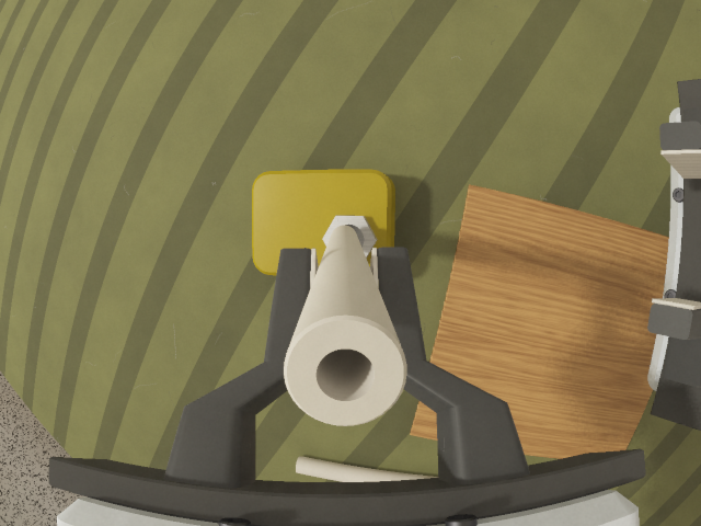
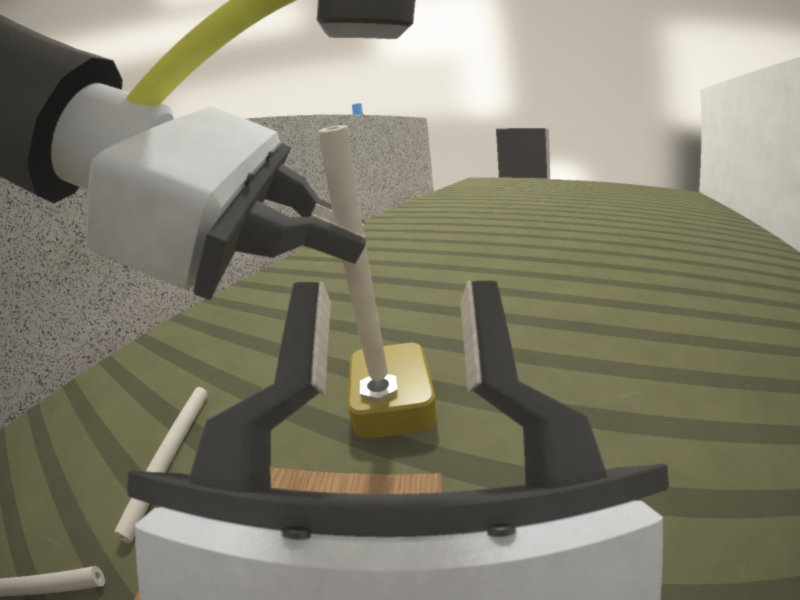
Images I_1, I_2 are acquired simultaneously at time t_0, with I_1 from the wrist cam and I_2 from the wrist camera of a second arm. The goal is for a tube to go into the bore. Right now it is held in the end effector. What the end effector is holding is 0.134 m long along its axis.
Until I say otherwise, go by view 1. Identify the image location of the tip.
[344, 238]

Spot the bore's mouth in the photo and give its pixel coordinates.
[348, 239]

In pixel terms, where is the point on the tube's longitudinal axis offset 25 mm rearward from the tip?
[344, 244]

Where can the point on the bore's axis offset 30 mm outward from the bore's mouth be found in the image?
[332, 246]

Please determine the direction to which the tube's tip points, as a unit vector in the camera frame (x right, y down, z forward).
[-0.03, -0.16, 0.99]

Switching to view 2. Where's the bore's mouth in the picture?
[378, 384]

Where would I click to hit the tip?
[378, 372]

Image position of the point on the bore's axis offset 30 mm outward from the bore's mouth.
[370, 341]

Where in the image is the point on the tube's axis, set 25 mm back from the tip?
[371, 342]

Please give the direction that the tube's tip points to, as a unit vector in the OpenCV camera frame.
[0.08, 0.79, 0.60]

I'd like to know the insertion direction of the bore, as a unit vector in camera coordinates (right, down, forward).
[0.10, 0.90, 0.42]

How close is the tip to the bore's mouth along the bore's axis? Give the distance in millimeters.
8.3 mm

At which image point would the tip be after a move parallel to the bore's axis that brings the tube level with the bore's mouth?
[380, 384]

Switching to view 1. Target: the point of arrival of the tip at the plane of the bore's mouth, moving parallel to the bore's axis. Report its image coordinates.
[348, 236]

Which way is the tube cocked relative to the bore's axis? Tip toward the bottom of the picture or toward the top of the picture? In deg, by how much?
1 deg up

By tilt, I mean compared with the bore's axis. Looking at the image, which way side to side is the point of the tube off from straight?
Left

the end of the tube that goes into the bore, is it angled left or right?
left

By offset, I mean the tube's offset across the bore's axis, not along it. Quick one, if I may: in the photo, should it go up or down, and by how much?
Down, 1.2 mm

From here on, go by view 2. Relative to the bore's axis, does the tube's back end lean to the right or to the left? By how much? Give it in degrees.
1 deg left

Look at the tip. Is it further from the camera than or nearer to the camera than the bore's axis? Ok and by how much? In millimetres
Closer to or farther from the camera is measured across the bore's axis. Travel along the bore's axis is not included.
0.3 mm further
